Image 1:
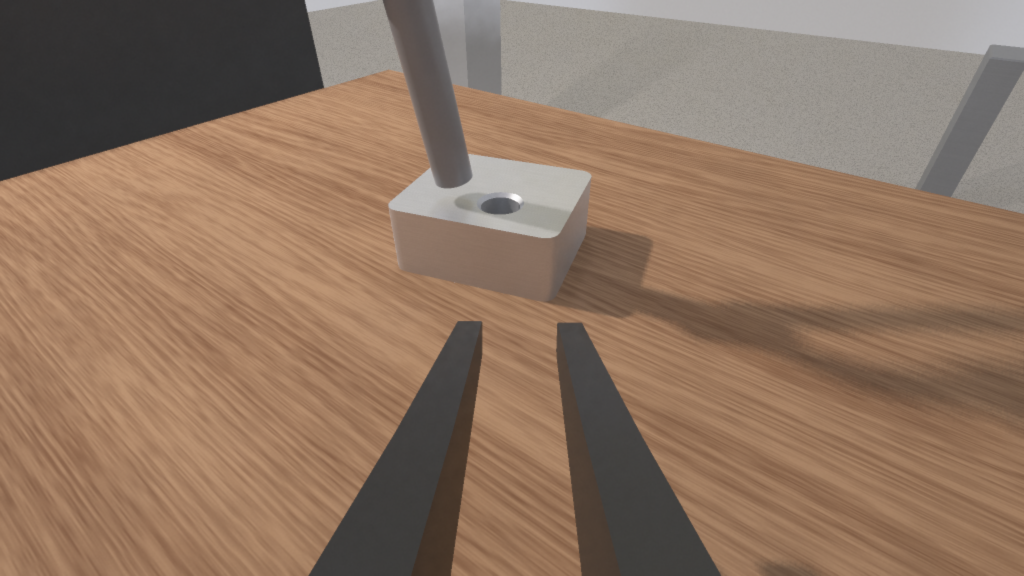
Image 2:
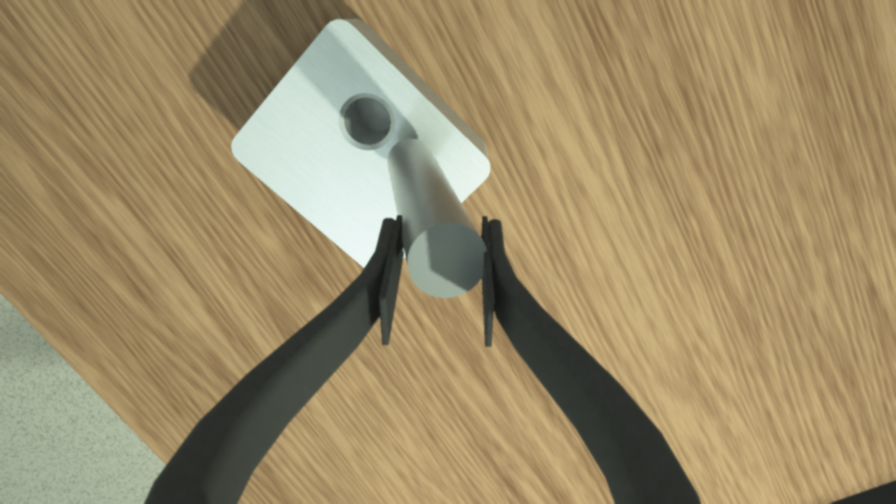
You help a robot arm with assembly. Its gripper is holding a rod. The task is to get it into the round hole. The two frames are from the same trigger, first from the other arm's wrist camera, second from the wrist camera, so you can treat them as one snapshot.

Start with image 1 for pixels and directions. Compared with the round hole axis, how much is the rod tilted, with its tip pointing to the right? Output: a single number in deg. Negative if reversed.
9
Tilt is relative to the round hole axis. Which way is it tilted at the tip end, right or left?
right
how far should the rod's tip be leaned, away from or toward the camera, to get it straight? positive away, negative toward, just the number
-4°
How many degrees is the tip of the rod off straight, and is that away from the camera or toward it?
4°, away from the camera
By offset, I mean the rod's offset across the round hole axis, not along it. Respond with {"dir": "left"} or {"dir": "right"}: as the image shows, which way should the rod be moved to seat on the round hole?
{"dir": "right"}
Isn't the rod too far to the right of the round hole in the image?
No
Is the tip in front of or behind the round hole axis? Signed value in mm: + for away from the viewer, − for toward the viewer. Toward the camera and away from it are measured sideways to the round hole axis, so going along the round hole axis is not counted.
7.0
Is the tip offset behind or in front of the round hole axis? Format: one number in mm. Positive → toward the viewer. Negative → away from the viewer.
-7.0
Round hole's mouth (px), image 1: (500, 203)
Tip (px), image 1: (453, 177)
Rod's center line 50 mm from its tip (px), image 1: (428, 78)
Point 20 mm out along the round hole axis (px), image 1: (499, 166)
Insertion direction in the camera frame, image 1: [0.00, 0.79, 0.61]
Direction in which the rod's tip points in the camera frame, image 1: [0.15, 0.73, 0.66]
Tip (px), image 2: (410, 162)
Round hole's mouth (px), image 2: (366, 122)
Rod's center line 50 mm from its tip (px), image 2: (423, 195)
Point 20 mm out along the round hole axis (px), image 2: (358, 131)
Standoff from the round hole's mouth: 11.4 mm
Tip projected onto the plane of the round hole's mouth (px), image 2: (412, 155)
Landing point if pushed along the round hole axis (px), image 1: (455, 198)
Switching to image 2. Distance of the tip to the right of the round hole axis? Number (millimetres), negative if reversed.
19.3
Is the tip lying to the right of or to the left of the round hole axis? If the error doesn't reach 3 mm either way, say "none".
Right
